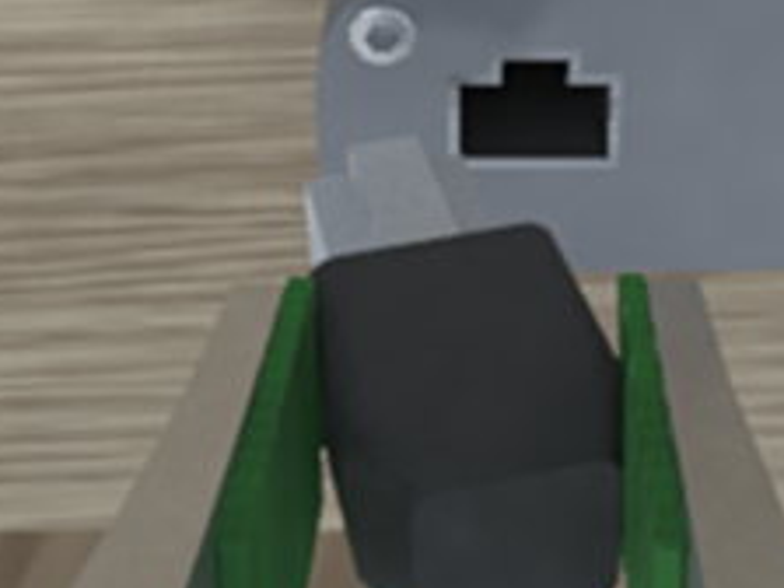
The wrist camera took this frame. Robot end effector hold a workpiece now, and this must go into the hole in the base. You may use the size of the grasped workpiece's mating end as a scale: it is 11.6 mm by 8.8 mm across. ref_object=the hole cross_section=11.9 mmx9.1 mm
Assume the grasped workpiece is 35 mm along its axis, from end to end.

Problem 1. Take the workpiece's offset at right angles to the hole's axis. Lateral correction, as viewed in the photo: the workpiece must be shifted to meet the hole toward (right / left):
Right
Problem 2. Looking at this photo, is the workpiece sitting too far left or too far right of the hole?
It's sitting too far left.
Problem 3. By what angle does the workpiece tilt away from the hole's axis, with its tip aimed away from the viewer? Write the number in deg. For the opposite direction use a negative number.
1
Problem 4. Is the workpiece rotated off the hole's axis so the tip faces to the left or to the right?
Left
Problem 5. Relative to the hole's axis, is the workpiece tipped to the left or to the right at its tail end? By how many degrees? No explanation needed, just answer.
Right, 15°
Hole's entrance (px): (534,121)
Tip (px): (385,202)
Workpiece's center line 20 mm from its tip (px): (451,374)
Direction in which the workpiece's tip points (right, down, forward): [-0.26, -0.43, 0.86]
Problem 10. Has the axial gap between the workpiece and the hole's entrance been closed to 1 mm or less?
No
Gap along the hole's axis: 11 mm
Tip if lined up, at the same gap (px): (539,202)
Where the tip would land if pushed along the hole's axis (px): (391,121)
